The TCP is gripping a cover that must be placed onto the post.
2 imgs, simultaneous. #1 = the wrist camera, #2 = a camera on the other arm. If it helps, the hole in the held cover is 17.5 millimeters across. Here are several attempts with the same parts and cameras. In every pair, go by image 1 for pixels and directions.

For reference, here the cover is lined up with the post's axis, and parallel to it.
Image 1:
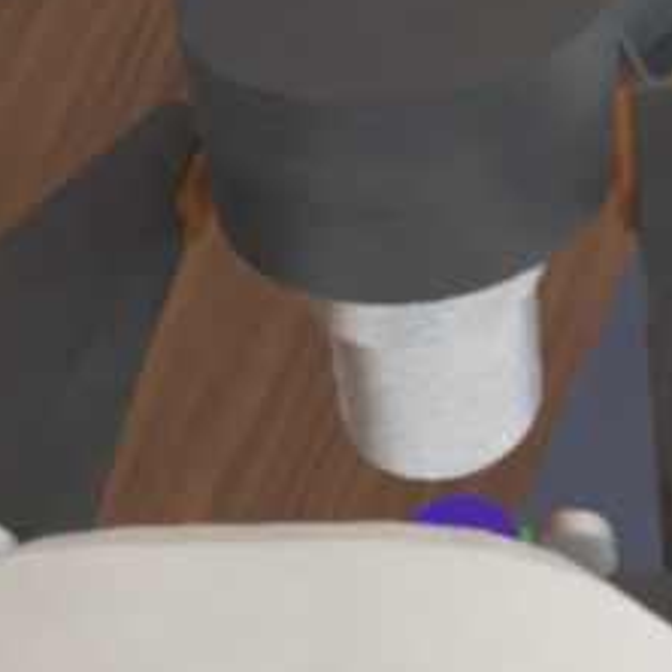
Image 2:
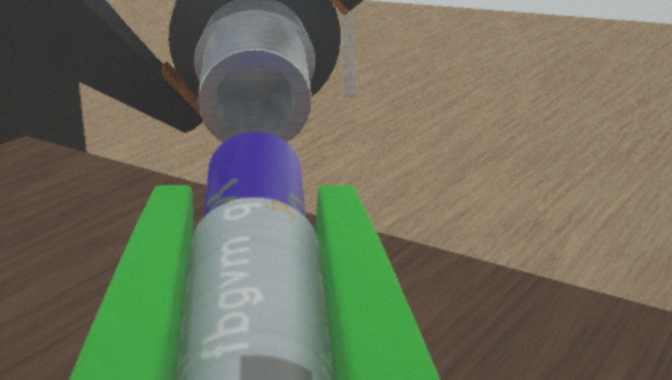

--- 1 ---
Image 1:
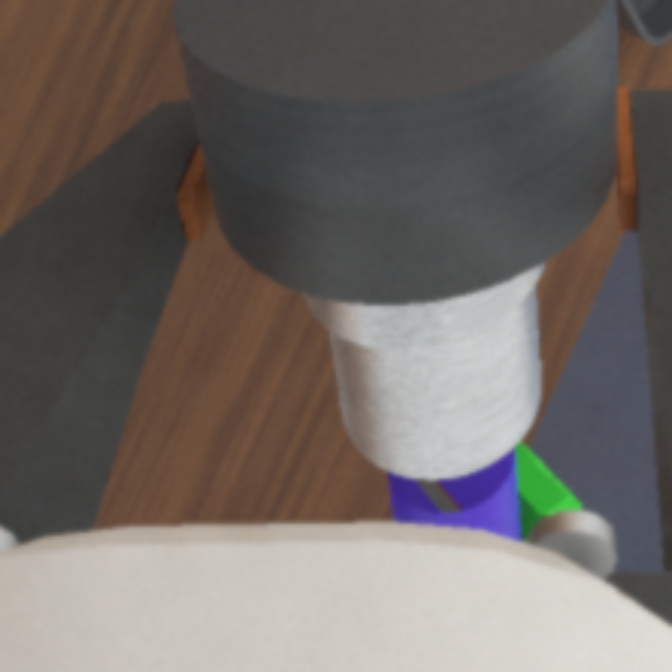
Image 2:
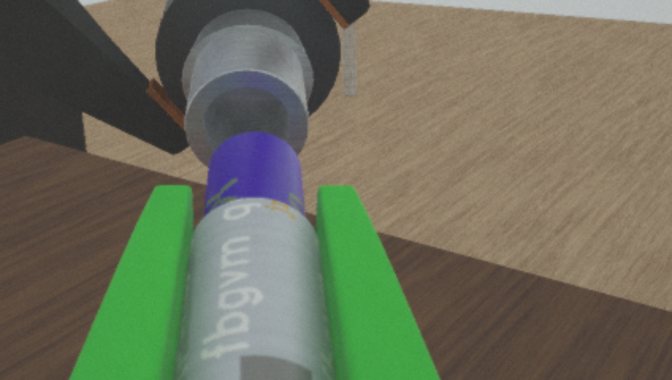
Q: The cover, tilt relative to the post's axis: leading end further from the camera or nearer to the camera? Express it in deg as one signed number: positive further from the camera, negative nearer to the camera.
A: 0
